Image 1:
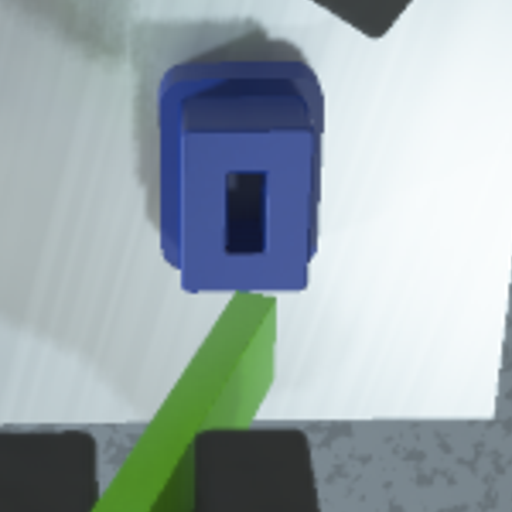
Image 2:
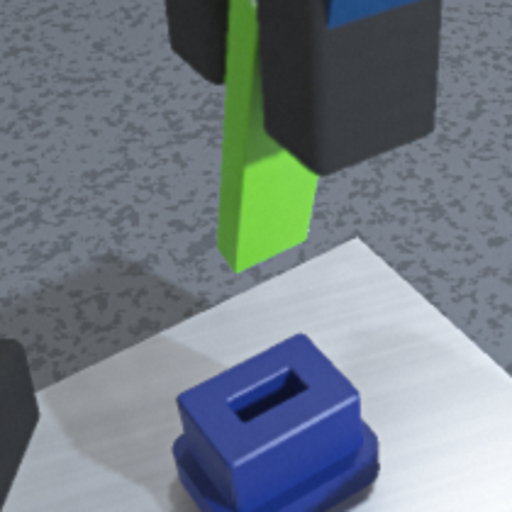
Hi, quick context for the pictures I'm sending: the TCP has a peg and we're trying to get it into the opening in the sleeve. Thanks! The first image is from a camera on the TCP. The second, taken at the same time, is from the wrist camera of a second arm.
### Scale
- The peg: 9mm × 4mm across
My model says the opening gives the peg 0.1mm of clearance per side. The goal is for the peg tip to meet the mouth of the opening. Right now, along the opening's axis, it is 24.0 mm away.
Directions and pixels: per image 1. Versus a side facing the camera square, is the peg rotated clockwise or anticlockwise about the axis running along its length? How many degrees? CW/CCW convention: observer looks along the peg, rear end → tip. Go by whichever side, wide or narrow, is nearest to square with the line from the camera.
anticlockwise, 25 degrees
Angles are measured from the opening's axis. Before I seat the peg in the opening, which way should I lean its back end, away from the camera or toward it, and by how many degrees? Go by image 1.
Away from the camera, by 4 degrees.
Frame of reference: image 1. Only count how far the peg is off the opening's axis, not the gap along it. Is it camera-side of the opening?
No.
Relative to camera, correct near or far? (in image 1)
Near
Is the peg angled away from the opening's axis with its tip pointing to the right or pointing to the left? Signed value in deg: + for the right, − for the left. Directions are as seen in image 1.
19
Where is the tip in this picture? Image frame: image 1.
(255, 335)
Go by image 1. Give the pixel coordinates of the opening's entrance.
(246, 213)
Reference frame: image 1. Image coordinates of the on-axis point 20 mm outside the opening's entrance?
(260, 299)
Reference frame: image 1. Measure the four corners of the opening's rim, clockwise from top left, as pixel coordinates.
(227, 173), (268, 172), (265, 253), (226, 253)
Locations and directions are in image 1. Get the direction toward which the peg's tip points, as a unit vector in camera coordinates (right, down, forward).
[0.34, -0.47, 0.82]
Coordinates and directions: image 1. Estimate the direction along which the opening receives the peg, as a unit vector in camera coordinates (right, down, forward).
[0.01, -0.50, 0.87]
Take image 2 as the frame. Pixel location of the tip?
(261, 244)
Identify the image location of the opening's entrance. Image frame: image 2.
(267, 394)
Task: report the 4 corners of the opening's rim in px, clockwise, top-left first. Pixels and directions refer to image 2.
(226, 401), (290, 367), (308, 387), (243, 422)
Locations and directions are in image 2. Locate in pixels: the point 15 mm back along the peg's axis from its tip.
(272, 159)
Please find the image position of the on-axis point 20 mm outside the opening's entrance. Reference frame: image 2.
(248, 274)
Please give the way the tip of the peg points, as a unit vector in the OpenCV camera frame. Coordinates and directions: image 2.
[-0.15, 0.50, 0.86]
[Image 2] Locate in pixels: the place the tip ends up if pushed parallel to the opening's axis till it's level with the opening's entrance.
(282, 391)
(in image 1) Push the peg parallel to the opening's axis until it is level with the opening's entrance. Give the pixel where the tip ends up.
(239, 228)
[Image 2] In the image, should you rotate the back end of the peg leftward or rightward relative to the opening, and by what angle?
Leftward, 8°
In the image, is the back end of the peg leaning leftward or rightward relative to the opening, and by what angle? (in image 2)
Rightward, 8°
